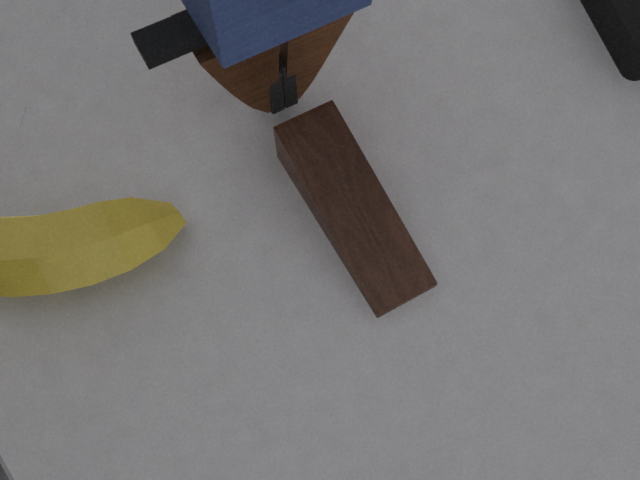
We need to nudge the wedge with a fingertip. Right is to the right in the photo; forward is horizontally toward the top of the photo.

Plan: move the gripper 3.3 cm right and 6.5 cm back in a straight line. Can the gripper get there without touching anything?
No.
